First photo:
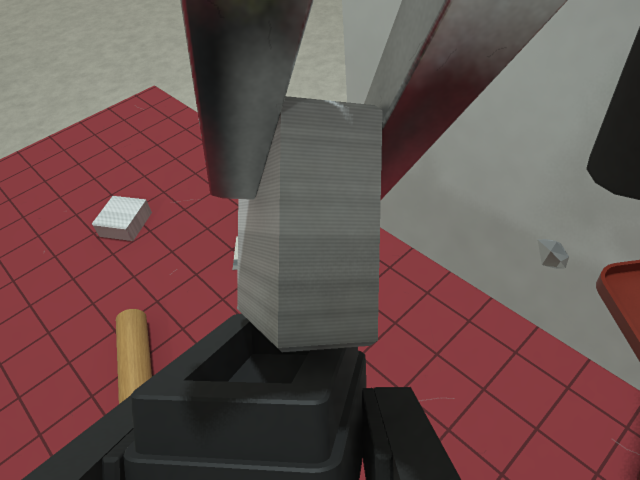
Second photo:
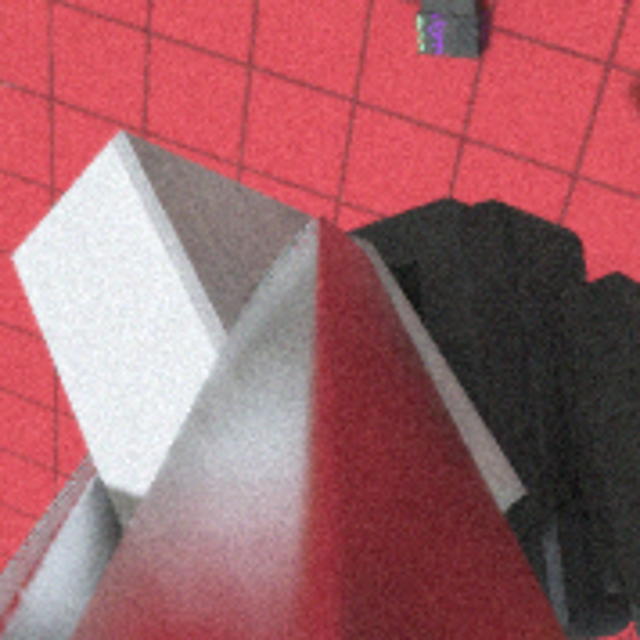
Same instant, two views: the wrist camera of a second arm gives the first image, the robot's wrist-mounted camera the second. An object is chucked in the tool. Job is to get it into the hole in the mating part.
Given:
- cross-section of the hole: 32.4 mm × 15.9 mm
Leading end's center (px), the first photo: (297, 327)
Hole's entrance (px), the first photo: (267, 345)
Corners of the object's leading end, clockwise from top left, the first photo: (242, 314), (307, 311), (369, 345), (282, 352)
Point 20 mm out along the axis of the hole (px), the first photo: (261, 229)
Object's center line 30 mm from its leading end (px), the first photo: (299, 151)
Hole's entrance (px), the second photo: (372, 431)
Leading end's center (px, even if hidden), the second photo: (394, 409)
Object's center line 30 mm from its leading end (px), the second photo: (174, 351)
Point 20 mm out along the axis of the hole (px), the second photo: (234, 419)
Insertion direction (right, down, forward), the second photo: [0.59, 0.11, 0.80]
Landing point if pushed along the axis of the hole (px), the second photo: (412, 411)
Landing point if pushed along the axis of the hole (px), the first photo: (298, 344)
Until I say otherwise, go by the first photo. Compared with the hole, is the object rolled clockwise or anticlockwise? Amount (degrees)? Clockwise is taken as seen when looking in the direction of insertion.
Anticlockwise, 28.8°
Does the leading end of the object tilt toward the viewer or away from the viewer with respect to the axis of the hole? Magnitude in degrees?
Toward, 3.7°
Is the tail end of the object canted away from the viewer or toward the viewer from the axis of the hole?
Away
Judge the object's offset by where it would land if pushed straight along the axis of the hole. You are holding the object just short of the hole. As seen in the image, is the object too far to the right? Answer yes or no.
Yes
